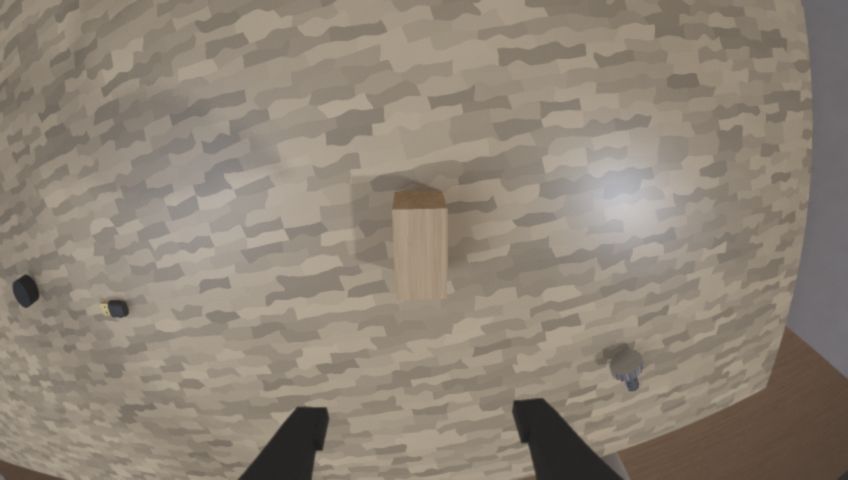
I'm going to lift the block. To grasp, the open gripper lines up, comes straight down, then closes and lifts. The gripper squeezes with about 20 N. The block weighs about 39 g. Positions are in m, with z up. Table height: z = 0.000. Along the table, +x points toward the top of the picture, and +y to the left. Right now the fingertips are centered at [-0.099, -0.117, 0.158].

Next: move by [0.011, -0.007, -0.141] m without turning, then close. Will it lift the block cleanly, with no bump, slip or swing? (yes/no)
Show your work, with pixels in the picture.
Open fingertips: [378, 228] and [472, 225]
Their height above the table: 0.017 m
Way in: clear.
The fingers overlap it by 0.023 m from their tips.
Width at the pads: 0.029 m
Once gripped, the pads press on it head-on.
Weight: about 39 g
Center of mass: [419, 243], 0.009 m horizontally from the middle of where it's gripped
The pads can hold that.
Answer: yes
